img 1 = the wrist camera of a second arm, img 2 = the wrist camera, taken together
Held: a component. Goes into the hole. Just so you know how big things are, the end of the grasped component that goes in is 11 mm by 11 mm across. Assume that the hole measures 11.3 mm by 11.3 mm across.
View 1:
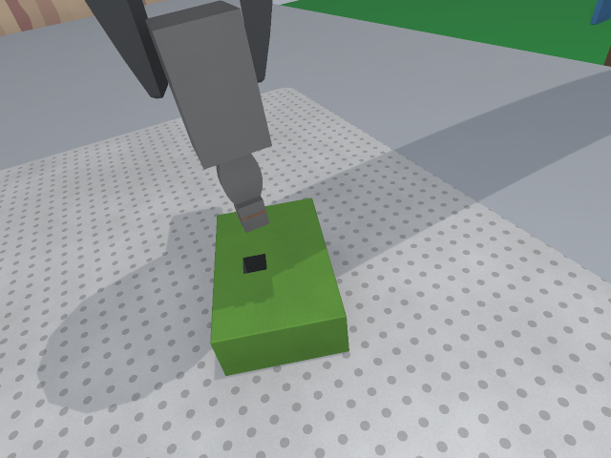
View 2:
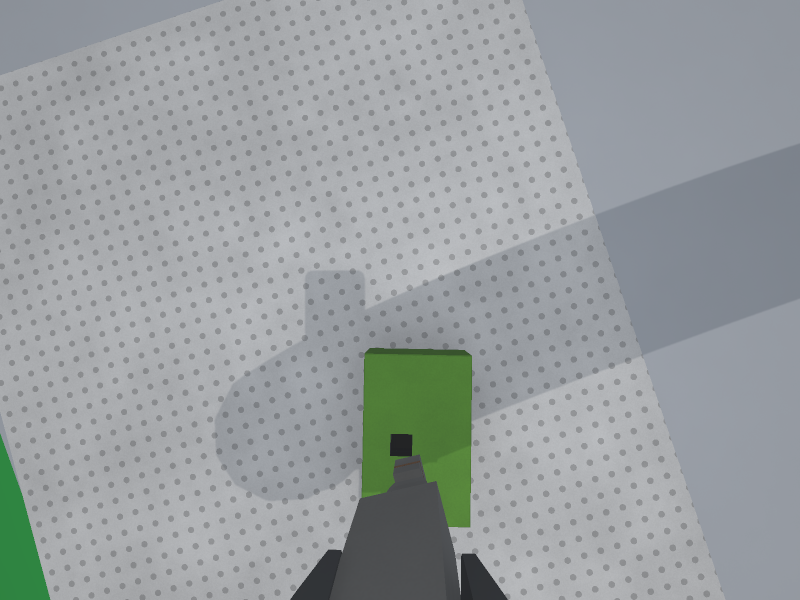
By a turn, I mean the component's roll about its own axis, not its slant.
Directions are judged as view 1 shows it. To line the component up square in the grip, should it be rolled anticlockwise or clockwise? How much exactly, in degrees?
clockwise, 15°
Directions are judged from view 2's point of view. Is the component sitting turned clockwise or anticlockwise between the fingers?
anticlockwise
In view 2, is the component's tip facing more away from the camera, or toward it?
away
